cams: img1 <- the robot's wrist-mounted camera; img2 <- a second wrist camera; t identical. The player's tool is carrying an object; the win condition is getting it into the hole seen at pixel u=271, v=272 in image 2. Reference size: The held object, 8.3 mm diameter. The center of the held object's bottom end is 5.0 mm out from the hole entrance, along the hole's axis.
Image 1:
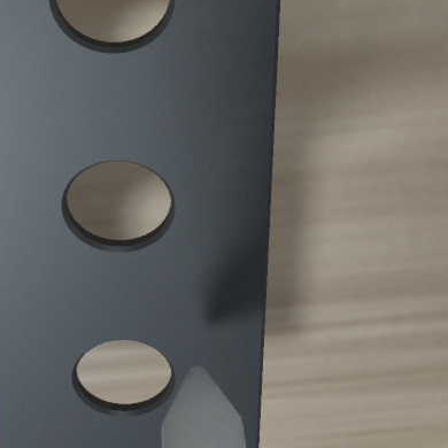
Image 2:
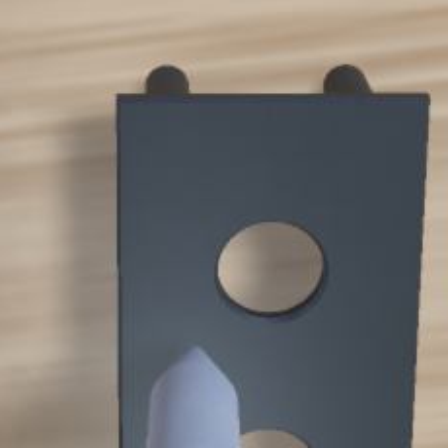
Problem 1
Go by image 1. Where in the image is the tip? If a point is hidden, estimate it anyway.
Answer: [196, 372]
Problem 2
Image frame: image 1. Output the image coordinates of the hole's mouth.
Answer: [123, 379]
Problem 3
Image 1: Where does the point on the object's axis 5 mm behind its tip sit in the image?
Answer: [200, 409]
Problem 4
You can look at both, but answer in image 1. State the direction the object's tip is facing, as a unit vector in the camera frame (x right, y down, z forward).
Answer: [-0.05, -0.45, 0.89]
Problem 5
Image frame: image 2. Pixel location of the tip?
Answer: [194, 355]
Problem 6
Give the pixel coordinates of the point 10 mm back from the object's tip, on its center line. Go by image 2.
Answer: [193, 422]
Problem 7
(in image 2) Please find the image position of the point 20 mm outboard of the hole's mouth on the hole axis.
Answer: [297, 400]
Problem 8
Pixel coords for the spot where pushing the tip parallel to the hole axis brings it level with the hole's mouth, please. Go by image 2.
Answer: [191, 325]
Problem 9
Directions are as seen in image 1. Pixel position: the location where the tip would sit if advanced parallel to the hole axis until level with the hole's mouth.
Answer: [195, 338]
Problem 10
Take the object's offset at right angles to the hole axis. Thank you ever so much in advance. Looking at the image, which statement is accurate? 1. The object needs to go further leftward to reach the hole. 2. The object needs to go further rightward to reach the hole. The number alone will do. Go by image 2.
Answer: 2
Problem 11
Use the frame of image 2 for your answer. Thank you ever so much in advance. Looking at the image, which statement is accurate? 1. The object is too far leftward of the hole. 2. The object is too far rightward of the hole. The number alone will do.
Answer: 1
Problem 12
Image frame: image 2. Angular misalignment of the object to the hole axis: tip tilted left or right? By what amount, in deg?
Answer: right, 3 degrees
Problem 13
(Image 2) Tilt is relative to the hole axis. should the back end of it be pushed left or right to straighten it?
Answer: right
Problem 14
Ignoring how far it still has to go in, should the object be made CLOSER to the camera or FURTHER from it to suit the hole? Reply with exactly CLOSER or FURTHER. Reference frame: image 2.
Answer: CLOSER
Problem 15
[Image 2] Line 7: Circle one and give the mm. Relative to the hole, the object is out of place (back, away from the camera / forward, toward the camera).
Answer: Back, away from the camera, 4.9 mm
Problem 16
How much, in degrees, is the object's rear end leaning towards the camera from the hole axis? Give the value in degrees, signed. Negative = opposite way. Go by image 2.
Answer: +1
